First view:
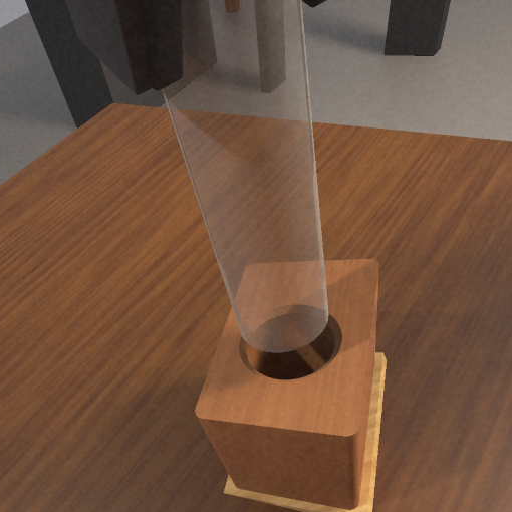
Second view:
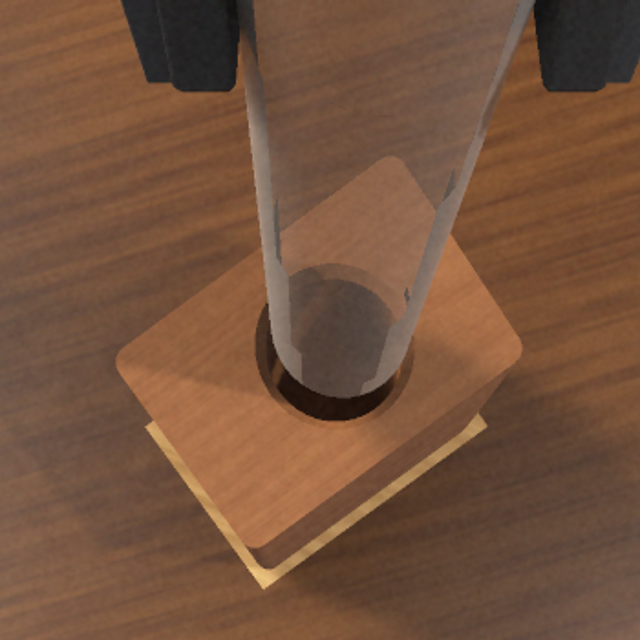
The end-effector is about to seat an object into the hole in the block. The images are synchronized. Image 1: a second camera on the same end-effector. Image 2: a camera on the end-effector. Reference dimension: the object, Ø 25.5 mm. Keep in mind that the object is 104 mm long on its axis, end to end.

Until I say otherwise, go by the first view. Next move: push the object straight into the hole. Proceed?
Yes. It's lined up and straight, so guide it straight in.
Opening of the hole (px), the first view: [288, 340]
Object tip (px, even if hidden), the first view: [283, 321]
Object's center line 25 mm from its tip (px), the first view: [268, 251]
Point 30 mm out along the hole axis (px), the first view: [274, 263]
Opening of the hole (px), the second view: [335, 347]
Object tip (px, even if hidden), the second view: [341, 327]
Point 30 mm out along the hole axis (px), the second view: [341, 276]
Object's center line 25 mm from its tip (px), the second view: [348, 262]
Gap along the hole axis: 9.3 mm
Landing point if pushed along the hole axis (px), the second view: [339, 346]
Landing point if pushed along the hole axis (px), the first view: [287, 342]
